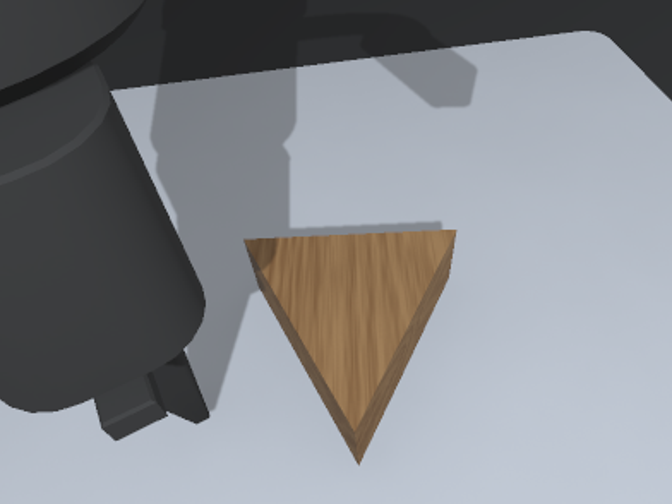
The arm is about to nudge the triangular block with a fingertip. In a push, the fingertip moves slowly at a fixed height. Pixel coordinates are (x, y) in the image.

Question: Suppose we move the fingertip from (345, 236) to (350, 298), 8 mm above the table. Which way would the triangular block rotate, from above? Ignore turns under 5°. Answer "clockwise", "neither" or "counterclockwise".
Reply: neither
